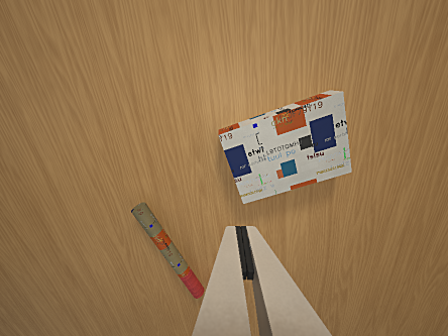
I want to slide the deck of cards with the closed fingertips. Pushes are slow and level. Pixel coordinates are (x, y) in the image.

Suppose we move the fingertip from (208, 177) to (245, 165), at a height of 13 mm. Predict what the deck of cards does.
It slides along with almost no turn.
